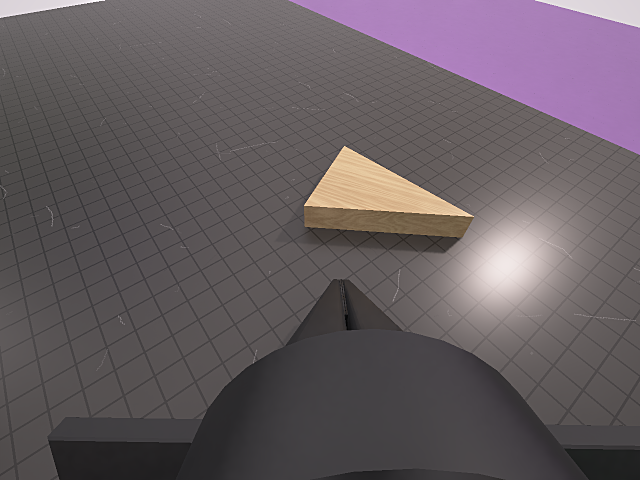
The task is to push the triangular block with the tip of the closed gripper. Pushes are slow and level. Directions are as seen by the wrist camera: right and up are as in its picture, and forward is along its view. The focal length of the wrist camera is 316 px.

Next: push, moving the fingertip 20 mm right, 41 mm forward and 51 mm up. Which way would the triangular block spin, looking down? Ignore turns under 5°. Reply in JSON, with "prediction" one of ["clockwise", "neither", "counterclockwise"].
{"prediction": "neither"}

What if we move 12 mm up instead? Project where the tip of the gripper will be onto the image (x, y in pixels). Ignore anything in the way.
[340, 268]

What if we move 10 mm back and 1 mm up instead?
[341, 296]
